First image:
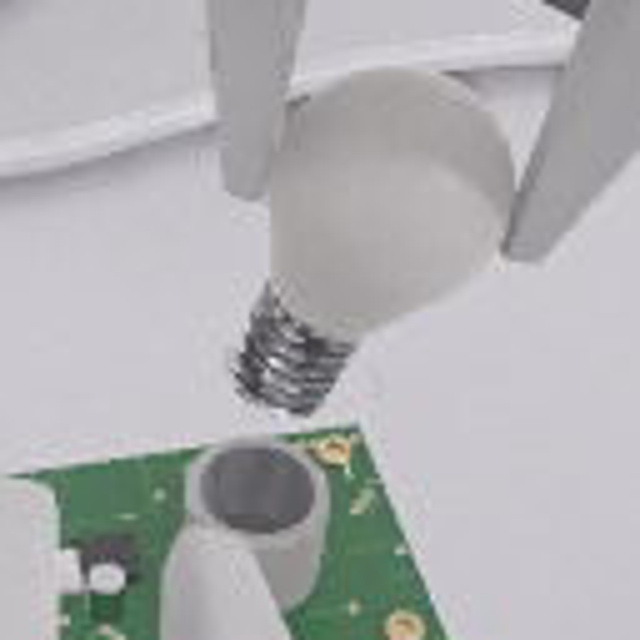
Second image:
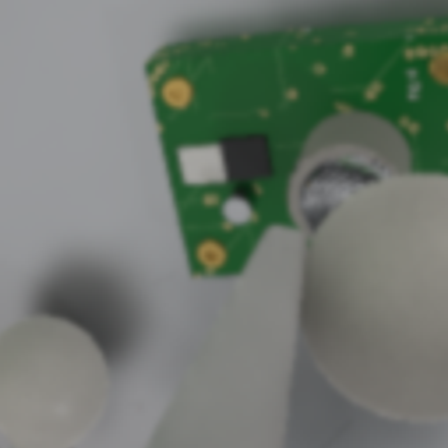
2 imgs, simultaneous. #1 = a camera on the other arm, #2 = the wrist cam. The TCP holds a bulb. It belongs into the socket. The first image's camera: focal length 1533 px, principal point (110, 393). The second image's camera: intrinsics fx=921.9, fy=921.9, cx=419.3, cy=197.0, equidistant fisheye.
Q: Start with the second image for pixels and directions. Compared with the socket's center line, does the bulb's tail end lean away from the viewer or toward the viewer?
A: toward
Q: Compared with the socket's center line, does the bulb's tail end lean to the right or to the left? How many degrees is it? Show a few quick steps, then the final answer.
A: Leading end at (347, 199)
30 mm back along its center line: (419, 294)
If it were straight, that would be at (317, 315)
The difference has a component of 93.2 px to the right
At about 8.85 px/mm, that's 93.2 / 8.85 = 10.5 mm
Its tail end leans asin(10.5 / 30) = 20° that way, so its leading end points to the left
So: right, 20°
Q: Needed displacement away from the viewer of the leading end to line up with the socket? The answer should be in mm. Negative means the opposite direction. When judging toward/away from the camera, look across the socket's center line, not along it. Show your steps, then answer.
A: The second image: leading end at (347, 199), socket at (346, 201)
The first image: leading end at (271, 383), socket at (257, 488)
Let g be the gap along the axis, d the offset away from the second image's camera, and s the offset to the right in the second image
s ≈ 0.1 mm
In the second image it looks -0.3 mm out along the axis: 0.45 g + 0.89 d = -0.3
In the first image it looks 13.3 mm out along the axis: 0.65 g - 0.76 d - 0.02 s = 13.3
Solving: g = 12.6 mm, d = -6.7 mm
So: 6.7
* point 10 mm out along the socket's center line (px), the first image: (263, 435)
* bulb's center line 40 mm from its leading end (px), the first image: (430, 124)
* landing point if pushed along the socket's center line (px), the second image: (357, 164)
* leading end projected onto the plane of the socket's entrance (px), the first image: (263, 450)
